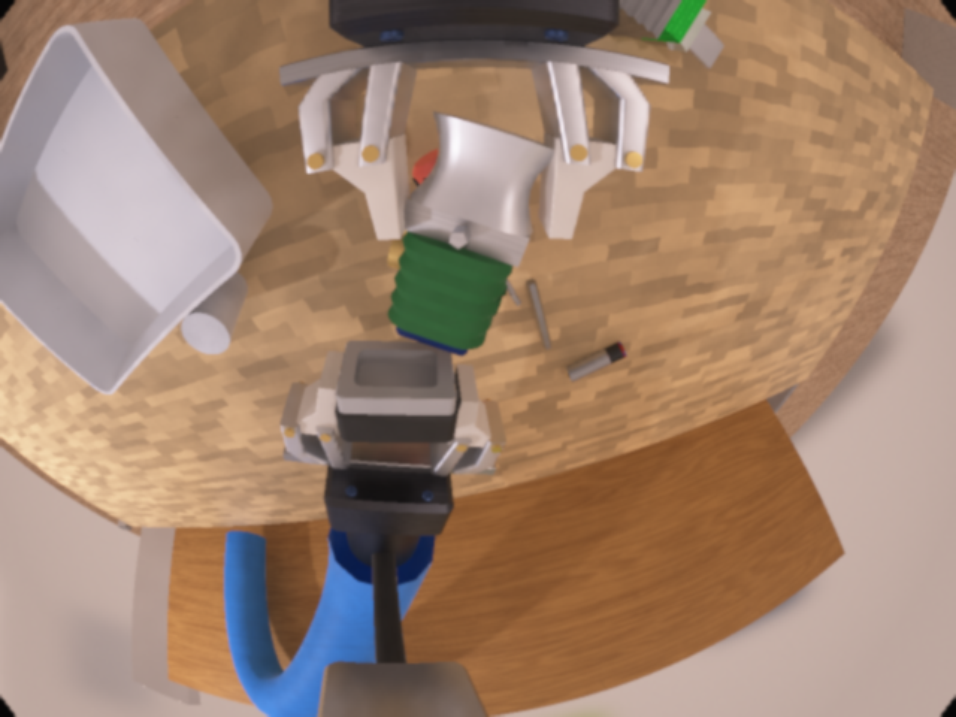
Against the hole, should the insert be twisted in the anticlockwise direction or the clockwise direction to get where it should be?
anticlockwise
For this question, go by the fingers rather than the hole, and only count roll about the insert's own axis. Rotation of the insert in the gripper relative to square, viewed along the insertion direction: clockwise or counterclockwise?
Clockwise
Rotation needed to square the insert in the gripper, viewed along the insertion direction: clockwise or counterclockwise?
Counterclockwise
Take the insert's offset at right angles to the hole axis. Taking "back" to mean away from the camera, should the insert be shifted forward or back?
forward
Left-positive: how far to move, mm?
13.2 mm
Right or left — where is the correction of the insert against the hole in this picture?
Left
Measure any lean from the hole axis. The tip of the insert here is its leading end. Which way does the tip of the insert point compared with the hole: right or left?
Left
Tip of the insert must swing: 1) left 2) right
2
